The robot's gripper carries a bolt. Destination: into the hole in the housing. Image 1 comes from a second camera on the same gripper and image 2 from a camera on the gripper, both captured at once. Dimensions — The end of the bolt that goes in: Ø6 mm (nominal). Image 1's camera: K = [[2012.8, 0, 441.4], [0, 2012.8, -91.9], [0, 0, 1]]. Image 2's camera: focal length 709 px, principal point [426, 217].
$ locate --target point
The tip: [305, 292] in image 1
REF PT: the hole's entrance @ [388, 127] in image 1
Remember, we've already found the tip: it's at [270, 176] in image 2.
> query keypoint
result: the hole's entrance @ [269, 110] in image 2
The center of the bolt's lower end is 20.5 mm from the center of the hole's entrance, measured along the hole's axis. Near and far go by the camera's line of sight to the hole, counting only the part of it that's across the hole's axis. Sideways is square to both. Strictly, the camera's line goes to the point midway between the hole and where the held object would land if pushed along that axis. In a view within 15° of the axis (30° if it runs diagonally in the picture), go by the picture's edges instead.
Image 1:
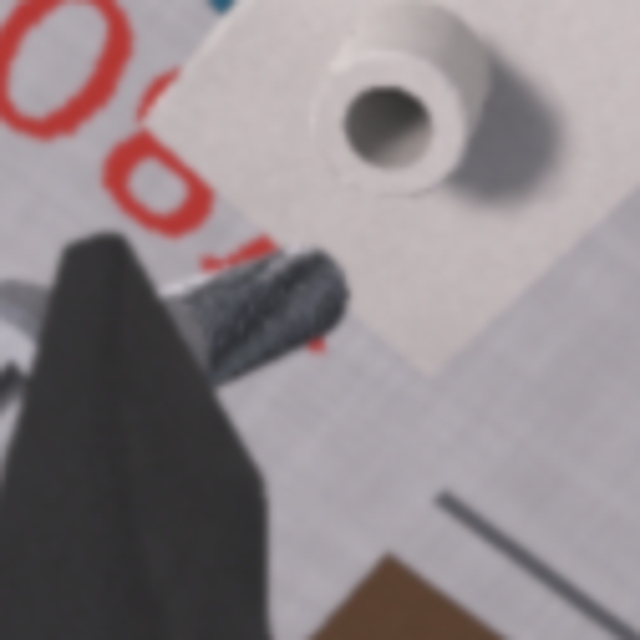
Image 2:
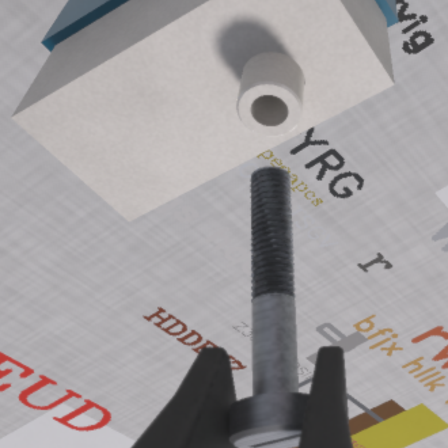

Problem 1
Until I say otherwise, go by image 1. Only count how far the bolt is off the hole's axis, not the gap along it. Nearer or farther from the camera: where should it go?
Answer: nearer
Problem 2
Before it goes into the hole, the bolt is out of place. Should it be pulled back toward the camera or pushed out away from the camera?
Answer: Pulled back
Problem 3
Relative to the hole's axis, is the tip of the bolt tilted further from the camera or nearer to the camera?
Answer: further
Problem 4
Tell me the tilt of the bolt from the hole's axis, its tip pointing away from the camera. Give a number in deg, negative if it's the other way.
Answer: +13
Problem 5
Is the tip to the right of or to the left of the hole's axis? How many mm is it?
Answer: 0 mm
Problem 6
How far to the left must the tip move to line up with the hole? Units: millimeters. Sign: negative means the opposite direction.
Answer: 0
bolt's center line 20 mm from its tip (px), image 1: [159, 351]
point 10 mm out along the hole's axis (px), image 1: [358, 188]
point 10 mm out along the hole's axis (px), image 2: [265, 144]
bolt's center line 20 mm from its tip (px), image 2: [273, 300]
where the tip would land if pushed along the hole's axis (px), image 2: [278, 102]
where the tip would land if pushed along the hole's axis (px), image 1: [373, 153]
